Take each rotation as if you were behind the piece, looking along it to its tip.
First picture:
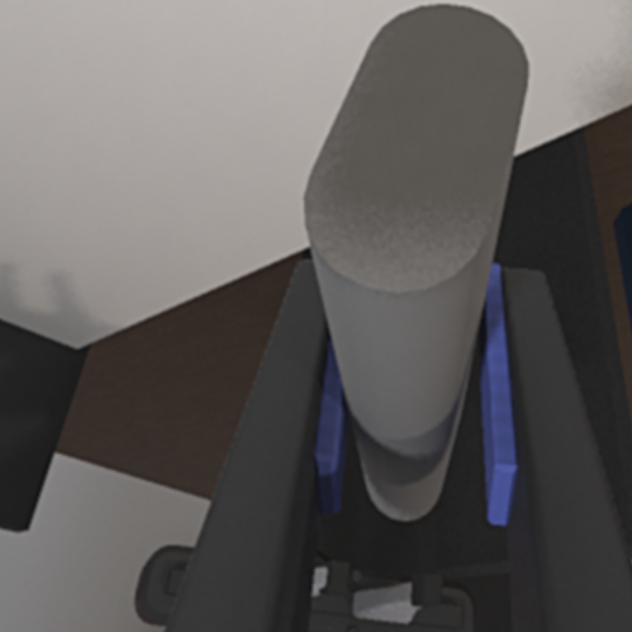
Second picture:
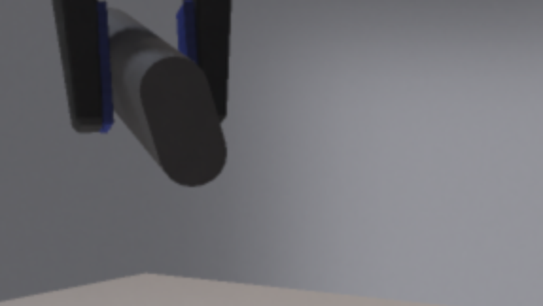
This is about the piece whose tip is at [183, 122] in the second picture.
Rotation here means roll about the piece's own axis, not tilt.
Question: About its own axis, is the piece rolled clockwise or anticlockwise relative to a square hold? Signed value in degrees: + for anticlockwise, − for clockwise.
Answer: -16
